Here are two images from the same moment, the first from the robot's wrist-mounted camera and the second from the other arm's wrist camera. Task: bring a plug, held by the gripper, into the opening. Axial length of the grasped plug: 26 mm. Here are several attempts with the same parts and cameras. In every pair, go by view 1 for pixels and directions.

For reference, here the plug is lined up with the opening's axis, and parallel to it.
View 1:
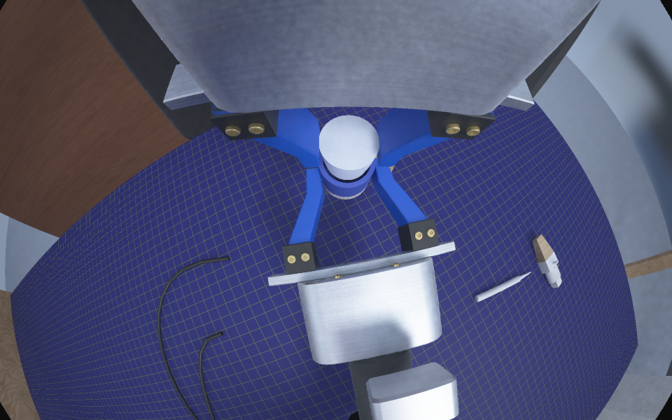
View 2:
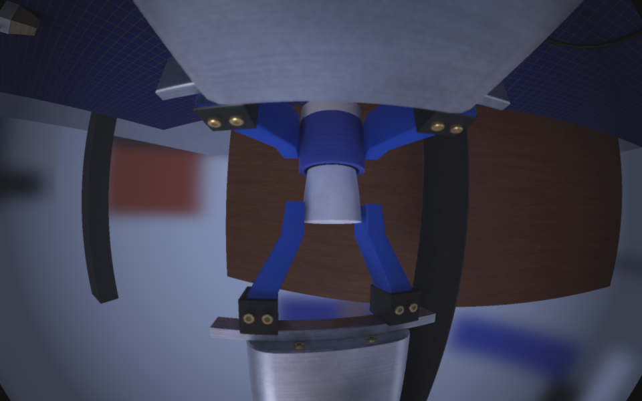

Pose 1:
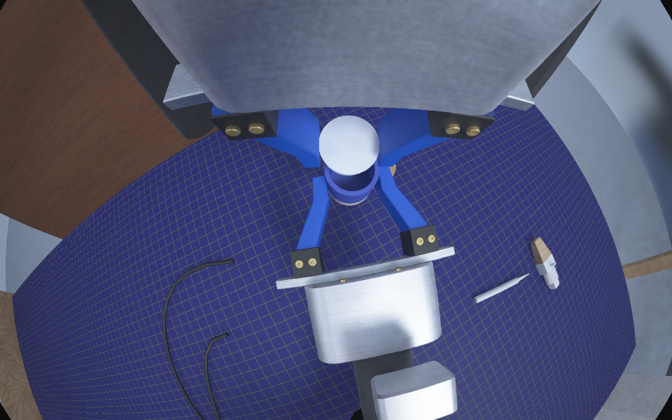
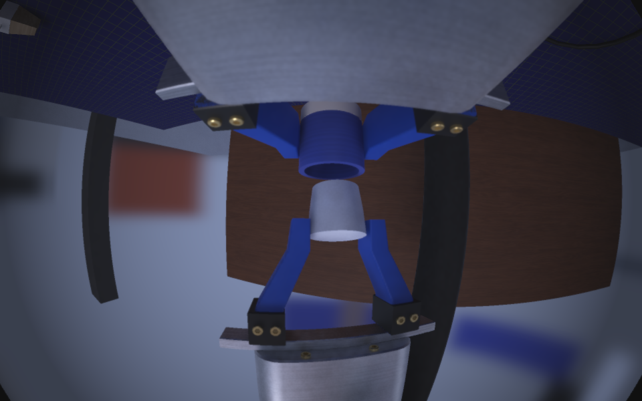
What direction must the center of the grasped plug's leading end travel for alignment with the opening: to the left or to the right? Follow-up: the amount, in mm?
4.6 mm right
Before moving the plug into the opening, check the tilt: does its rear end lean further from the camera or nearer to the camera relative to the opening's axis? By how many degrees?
10° nearer
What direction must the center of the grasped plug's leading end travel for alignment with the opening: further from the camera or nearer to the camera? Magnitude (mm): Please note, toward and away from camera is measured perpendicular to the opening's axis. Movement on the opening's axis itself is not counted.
5.8 mm nearer
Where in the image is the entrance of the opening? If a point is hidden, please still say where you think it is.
(352, 168)
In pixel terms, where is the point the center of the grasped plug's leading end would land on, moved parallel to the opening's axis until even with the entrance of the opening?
(346, 158)
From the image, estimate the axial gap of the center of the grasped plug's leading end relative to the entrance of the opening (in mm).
7.7

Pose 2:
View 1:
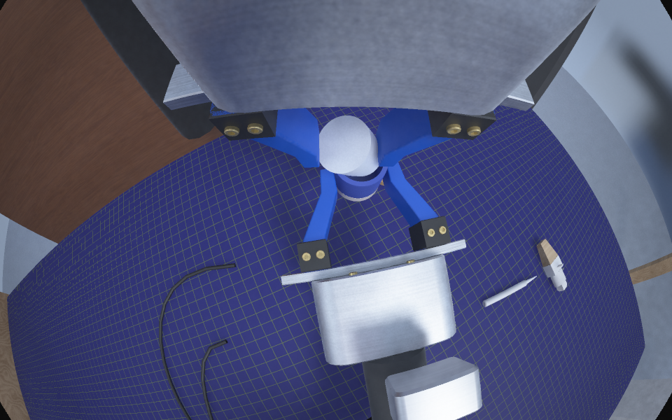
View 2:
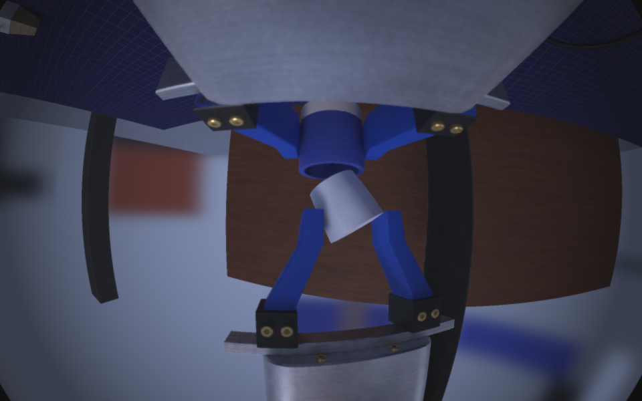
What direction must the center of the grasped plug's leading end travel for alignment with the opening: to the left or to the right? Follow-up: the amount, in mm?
0.0 mm
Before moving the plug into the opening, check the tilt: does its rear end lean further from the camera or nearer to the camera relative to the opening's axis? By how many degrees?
18° nearer
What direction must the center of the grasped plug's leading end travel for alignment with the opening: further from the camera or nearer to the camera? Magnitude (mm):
0.1 mm further
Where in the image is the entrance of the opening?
(360, 159)
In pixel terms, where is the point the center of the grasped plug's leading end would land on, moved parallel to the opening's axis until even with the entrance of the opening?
(360, 159)
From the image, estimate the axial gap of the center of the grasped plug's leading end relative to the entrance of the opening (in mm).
6.6

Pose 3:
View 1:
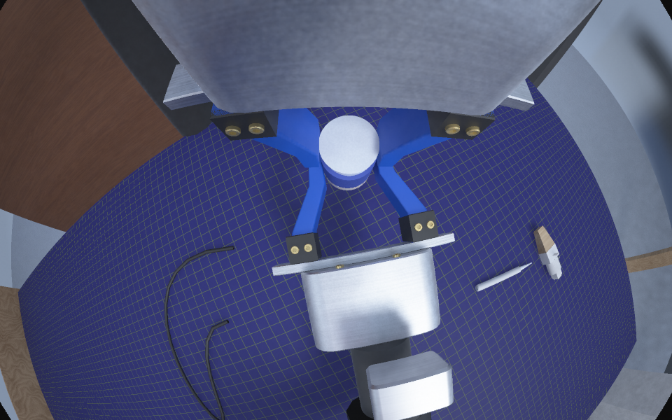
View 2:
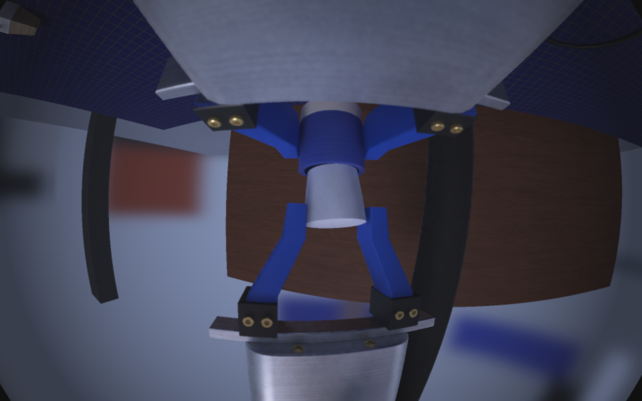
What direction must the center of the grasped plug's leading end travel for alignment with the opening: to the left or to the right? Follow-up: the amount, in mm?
0.3 mm left
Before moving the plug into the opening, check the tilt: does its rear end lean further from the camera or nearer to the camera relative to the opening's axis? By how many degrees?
6° nearer
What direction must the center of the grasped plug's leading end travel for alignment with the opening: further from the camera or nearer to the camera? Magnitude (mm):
2.1 mm further
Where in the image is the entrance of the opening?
(348, 152)
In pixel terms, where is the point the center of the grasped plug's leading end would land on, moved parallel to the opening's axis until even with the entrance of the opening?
(348, 155)
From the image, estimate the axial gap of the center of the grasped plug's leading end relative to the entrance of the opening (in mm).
1.4

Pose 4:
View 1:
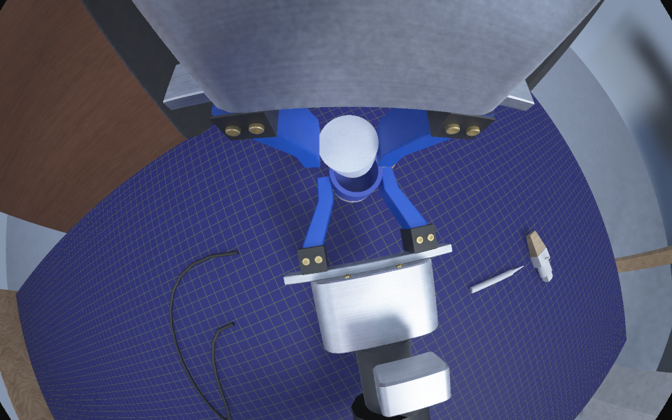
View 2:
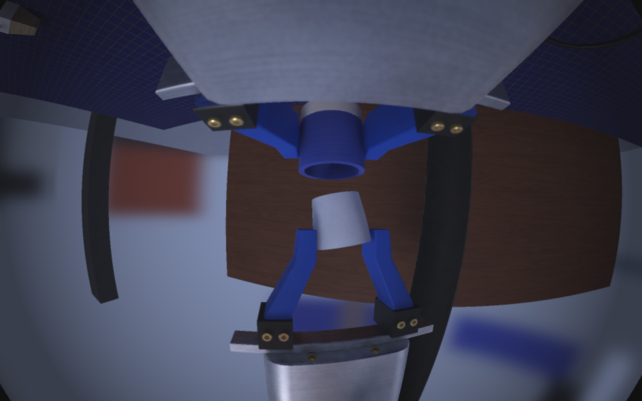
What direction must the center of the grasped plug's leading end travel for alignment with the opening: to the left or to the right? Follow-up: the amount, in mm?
4.5 mm right
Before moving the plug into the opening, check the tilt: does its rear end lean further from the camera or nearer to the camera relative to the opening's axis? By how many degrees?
4° nearer
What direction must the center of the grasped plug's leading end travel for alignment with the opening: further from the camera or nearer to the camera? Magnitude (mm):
3.8 mm nearer
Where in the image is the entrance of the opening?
(356, 170)
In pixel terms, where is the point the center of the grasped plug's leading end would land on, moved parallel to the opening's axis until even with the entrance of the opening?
(351, 162)
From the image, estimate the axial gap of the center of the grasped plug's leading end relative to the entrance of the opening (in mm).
12.1
